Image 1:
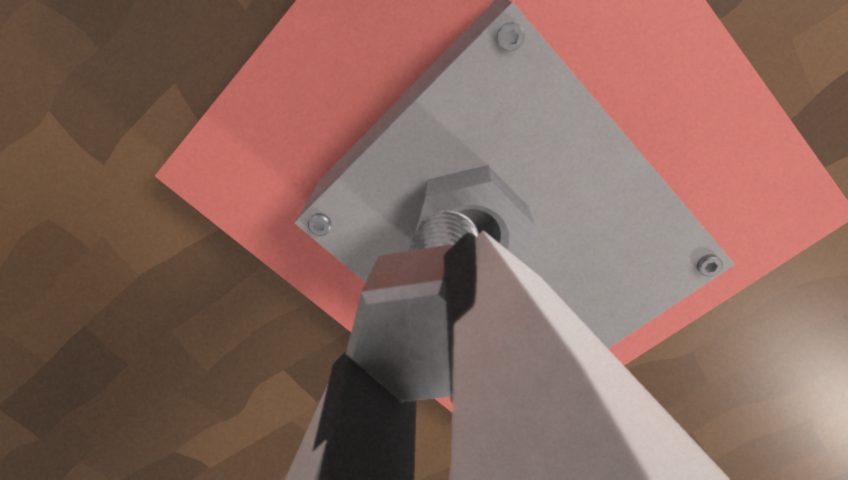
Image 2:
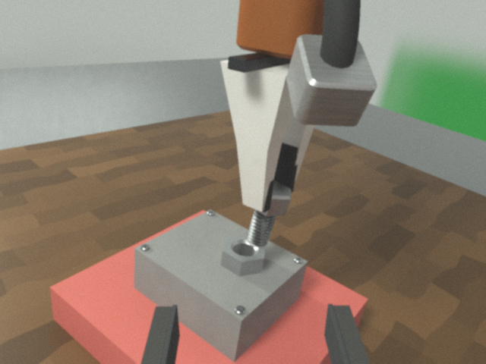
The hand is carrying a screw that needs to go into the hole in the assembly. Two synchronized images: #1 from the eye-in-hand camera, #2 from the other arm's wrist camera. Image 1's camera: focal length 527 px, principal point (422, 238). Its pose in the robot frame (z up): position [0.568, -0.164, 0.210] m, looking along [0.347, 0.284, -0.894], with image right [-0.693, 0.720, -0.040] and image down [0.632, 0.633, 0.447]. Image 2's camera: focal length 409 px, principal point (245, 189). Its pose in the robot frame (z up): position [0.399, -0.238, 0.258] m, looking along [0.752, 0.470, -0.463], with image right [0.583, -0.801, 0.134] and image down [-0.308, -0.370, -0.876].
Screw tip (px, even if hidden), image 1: (447, 237)
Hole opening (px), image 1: (471, 239)
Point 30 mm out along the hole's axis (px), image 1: (477, 302)
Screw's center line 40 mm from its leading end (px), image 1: (422, 337)
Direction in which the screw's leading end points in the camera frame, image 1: [0.16, -0.45, 0.88]
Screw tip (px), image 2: (256, 241)
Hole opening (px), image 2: (244, 247)
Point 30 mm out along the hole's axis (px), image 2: (250, 212)
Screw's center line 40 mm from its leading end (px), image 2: (272, 192)
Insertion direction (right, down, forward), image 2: [-0.13, 0.88, 0.46]
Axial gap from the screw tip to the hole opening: 9.5 mm
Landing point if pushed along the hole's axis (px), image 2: (254, 252)
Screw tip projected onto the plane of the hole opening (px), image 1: (447, 221)
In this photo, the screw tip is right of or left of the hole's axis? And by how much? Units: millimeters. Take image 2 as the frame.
Right, 7.4 mm
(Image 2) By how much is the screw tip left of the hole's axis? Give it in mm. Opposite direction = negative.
-7.4
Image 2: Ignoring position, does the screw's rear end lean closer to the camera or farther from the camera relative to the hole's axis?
Farther
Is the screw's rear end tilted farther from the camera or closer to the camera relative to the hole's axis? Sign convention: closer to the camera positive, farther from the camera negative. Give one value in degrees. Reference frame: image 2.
-2
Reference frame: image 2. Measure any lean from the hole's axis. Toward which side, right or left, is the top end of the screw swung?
right
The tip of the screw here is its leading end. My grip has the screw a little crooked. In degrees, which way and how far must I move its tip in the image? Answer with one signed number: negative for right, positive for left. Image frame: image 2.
-6°
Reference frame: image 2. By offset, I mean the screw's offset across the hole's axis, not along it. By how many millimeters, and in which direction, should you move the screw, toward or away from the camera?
3.6 mm away from the camera
